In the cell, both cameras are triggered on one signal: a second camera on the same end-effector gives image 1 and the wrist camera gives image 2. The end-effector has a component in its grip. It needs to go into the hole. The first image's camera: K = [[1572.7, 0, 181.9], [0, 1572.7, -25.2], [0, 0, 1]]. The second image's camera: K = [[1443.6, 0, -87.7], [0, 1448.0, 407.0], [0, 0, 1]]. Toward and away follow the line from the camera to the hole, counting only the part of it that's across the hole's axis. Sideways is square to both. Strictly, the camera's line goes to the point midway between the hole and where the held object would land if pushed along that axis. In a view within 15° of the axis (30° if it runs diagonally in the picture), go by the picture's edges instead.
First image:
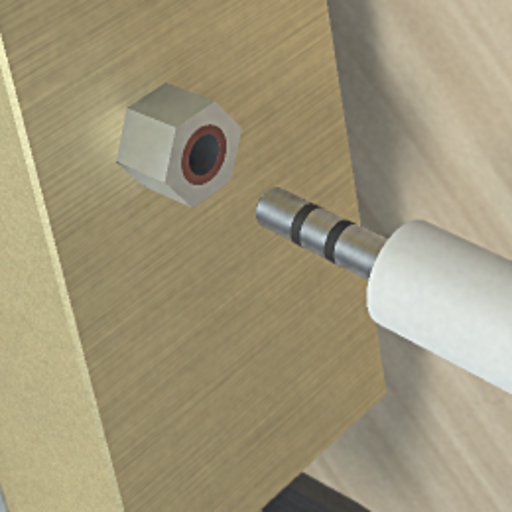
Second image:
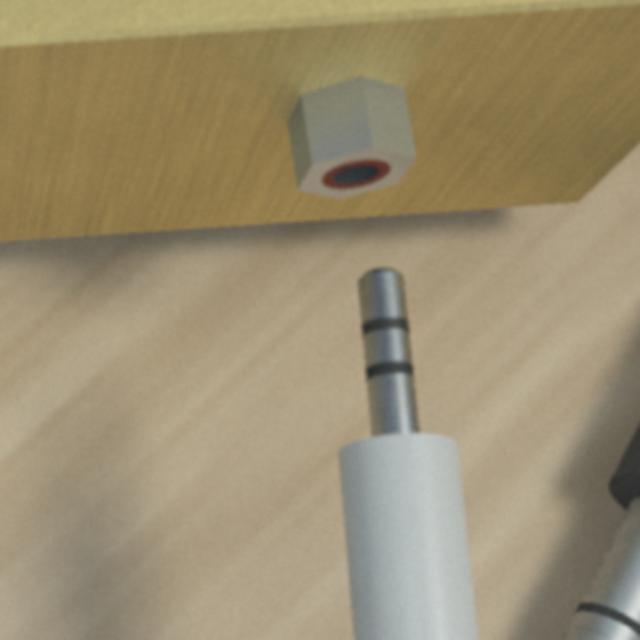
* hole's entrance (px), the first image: (204, 154)
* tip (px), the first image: (266, 204)
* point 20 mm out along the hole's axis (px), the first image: (384, 229)
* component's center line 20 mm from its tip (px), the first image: (468, 304)
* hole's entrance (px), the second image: (355, 174)
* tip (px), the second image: (379, 273)
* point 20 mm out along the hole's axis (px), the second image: (395, 411)
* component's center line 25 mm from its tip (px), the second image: (411, 595)
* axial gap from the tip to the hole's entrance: 9 mm
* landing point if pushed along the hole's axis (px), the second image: (360, 161)
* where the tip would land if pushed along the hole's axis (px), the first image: (185, 170)

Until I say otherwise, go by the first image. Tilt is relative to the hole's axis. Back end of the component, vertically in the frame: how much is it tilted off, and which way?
3°, down

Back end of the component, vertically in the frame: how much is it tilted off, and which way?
3°, down

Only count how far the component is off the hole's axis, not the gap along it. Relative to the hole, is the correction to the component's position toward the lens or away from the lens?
Away from the lens

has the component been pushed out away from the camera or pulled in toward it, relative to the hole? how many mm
pulled in toward the camera, 1 mm

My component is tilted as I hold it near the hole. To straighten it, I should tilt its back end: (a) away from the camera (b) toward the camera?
b

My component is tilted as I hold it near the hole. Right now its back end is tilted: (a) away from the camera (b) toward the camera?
a
